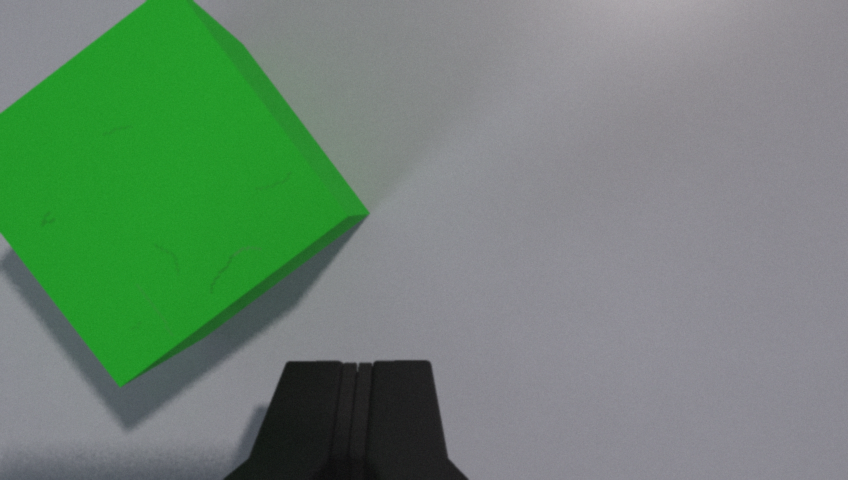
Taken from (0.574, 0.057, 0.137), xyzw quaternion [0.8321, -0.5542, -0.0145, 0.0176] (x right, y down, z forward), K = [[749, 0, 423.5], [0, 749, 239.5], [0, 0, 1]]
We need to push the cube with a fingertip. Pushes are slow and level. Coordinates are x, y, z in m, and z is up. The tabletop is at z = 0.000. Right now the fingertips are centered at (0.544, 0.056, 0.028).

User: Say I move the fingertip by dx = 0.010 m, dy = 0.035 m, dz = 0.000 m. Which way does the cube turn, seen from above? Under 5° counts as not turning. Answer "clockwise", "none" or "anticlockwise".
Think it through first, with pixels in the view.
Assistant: The push goes from (360, 398) to (166, 241).
In the view, it goes mostly left.
The center of mass is at (191, 190). Projected to the push's height, it's at (171, 188).
The push's line passes below the center of mass.
Pushing left, below the center of mass, turns it clockwise.
Answer: clockwise

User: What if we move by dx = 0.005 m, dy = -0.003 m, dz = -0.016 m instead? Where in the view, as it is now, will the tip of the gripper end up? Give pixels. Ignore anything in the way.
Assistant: (397, 355)

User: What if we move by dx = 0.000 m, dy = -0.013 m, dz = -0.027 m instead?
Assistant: (439, 388)
